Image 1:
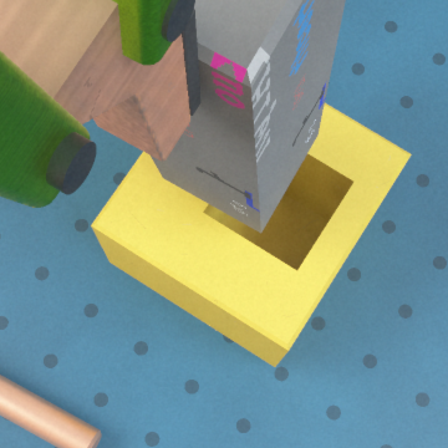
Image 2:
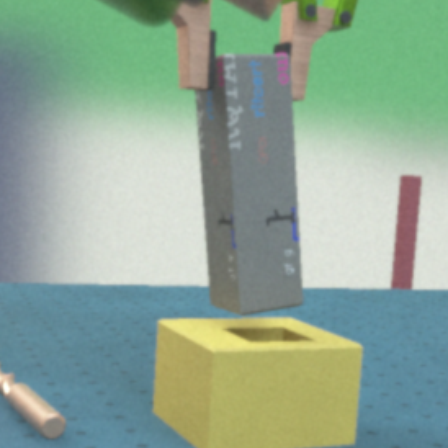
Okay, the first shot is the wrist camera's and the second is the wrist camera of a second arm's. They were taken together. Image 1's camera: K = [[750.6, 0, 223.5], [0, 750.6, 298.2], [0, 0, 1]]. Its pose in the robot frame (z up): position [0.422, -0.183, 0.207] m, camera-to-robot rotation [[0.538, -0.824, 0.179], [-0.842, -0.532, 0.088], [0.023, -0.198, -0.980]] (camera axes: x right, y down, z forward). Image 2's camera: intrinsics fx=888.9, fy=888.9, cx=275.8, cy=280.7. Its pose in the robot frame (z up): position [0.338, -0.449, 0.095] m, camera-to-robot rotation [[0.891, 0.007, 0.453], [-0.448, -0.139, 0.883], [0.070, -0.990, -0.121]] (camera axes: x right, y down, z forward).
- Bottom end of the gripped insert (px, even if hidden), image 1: (240, 158)
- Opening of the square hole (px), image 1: (279, 196)
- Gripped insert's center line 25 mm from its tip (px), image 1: (235, 122)
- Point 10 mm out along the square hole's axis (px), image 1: (283, 182)
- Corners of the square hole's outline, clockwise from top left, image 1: (261, 125), (354, 181), (297, 271), (202, 212)
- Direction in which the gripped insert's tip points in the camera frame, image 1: [0.06, 0.09, 0.99]
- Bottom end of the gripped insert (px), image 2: (256, 306)
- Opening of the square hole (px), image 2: (267, 334)
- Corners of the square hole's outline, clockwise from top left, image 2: (220, 328), (283, 327), (317, 340), (250, 342)
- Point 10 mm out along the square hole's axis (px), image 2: (269, 307)
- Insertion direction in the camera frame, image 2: [-0.07, 0.99, 0.12]
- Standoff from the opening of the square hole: 8.5 mm
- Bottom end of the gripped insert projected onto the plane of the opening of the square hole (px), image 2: (254, 328)
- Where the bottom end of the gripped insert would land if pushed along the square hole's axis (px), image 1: (238, 171)

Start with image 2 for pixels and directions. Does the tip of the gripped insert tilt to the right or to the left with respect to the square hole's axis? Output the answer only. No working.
Right

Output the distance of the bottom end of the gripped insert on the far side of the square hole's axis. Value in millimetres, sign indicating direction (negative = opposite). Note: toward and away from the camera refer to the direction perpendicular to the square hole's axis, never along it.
10.3

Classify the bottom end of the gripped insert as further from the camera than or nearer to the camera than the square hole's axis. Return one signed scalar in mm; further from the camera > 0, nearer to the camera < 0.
10.3

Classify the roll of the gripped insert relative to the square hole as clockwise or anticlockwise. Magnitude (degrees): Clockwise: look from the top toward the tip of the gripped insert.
2.3 deg anticlockwise

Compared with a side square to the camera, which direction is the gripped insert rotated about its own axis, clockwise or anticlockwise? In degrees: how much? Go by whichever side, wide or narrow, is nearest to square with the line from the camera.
27.0 deg anticlockwise

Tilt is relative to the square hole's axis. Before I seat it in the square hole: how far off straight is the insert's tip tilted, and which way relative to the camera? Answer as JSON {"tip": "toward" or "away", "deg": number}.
{"tip": "away", "deg": 2.8}

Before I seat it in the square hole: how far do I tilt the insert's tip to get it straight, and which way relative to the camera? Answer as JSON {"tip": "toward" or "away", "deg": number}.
{"tip": "toward", "deg": 2.8}

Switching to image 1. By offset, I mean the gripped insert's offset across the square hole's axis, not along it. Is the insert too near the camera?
No

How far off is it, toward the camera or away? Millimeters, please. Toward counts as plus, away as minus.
-4.3 mm
